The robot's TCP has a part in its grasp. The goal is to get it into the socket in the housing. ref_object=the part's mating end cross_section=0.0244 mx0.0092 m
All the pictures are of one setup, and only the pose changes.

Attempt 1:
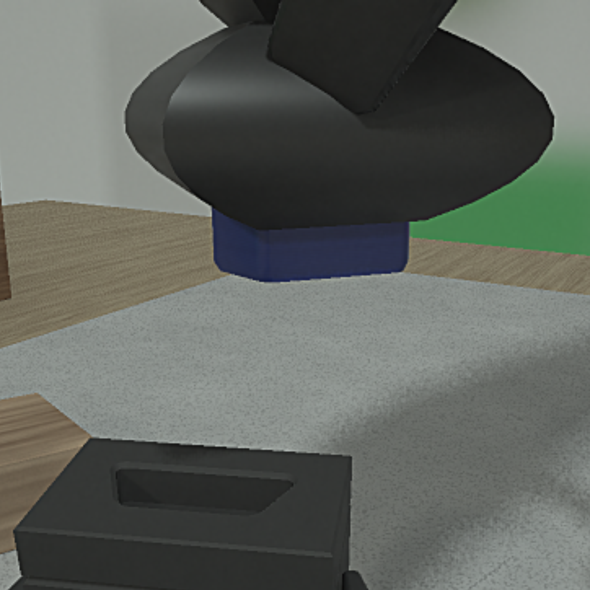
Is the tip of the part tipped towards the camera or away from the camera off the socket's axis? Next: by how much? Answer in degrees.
4° towards

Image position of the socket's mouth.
[196, 488]

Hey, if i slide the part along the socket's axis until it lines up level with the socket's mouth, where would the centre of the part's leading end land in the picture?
[321, 492]

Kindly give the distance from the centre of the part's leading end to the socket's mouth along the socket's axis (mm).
30.4

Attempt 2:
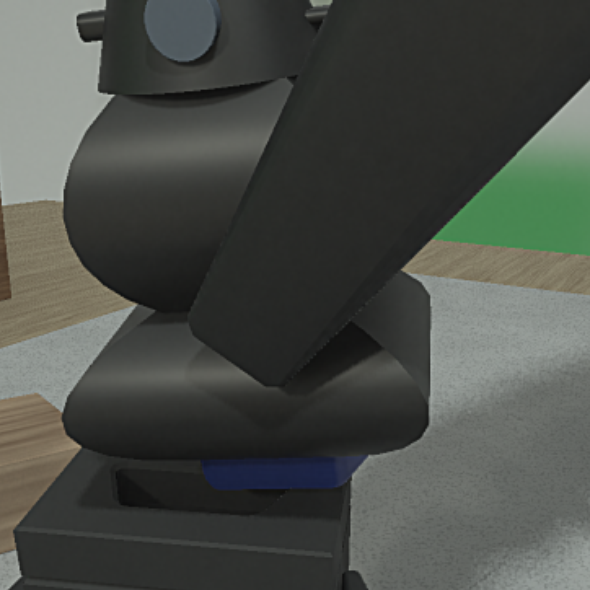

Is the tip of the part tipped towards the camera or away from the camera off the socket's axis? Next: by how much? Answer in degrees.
4° away

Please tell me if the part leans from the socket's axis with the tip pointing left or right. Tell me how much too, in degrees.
7° right

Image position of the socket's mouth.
[196, 488]

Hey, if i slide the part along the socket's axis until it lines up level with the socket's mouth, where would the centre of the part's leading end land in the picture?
[281, 493]

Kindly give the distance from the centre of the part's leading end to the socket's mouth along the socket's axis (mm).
3.8

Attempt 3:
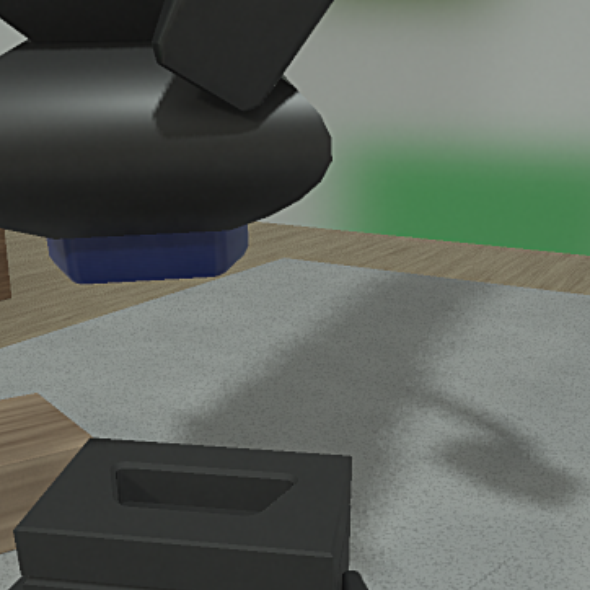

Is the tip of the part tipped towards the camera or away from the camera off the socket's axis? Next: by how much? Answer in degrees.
3° away

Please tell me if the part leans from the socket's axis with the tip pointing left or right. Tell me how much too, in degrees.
1° right

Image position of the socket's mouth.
[196, 488]

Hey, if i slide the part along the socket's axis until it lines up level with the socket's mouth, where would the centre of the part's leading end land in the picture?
[167, 478]

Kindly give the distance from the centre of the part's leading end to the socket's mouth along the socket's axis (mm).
29.4

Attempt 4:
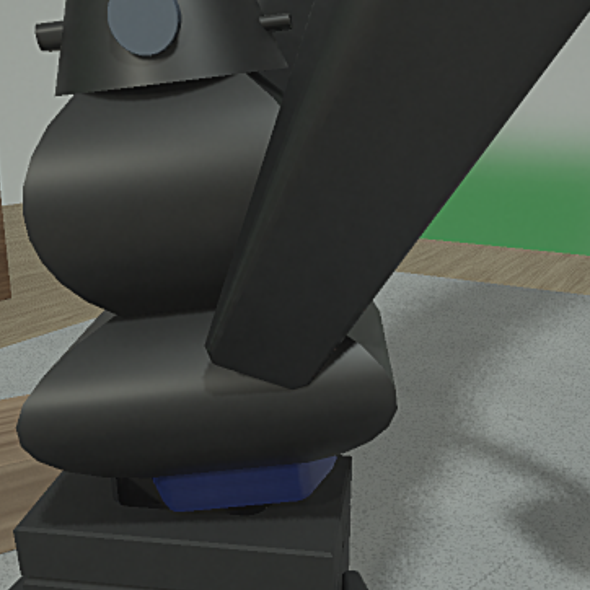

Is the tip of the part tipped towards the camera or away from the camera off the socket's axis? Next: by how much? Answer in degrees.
4° towards

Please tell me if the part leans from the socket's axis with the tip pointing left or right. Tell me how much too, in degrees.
7° right

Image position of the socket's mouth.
[196, 488]

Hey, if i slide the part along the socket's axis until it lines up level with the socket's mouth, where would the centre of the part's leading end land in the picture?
[242, 506]

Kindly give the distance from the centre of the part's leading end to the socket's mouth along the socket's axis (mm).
2.7

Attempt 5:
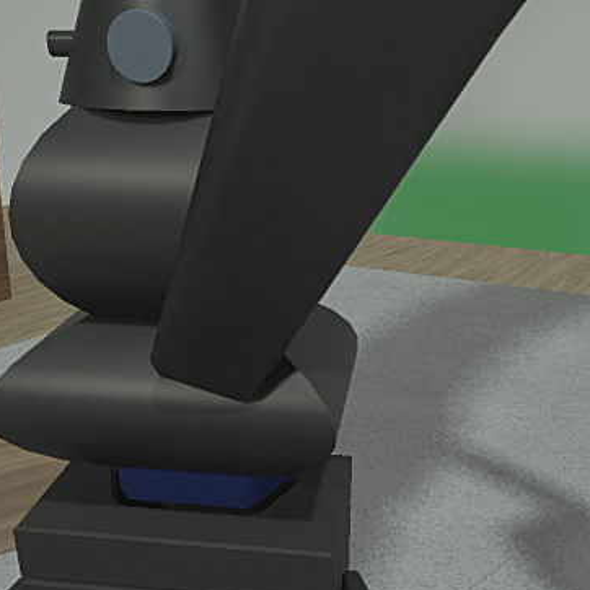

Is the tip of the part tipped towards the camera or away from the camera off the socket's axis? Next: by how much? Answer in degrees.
0°

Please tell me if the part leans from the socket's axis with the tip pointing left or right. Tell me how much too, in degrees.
0°

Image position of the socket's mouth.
[196, 488]

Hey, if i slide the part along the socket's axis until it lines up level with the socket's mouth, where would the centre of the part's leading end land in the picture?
[197, 487]

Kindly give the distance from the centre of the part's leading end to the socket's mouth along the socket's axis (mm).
0.2
